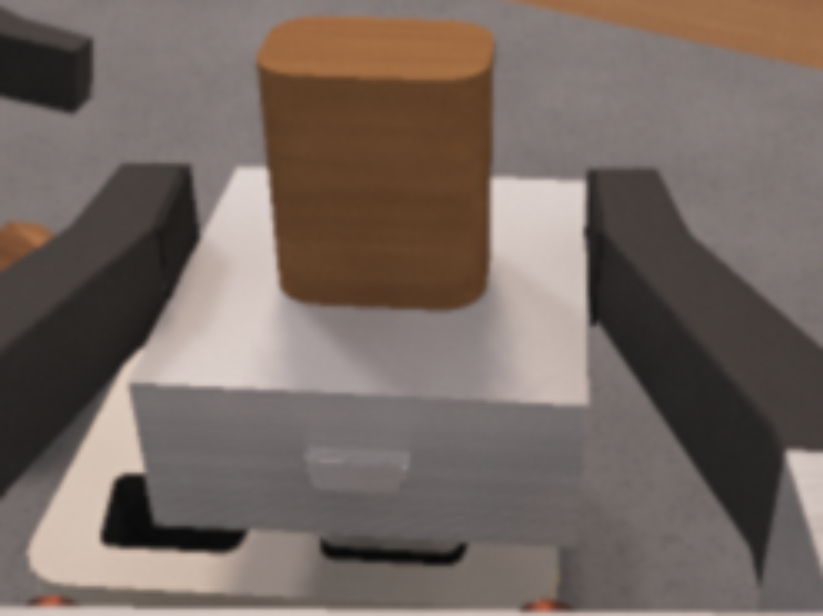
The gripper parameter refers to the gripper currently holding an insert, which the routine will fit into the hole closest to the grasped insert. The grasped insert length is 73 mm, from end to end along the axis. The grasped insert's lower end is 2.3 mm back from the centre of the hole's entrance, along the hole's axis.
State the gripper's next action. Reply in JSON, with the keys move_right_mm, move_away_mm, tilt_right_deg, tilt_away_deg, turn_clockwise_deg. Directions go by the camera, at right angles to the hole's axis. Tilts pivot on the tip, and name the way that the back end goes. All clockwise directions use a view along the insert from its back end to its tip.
{"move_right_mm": 0.0, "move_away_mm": -0.1, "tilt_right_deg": 0, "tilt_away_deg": 0, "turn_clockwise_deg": 0}
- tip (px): (396, 511)
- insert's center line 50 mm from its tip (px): (384, 218)
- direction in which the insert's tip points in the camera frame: [-0.01, 0.84, 0.54]
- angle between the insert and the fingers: 90°
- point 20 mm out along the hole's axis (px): (392, 419)
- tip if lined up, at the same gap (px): (396, 512)
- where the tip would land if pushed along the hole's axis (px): (396, 523)
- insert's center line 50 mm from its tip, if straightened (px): (383, 217)
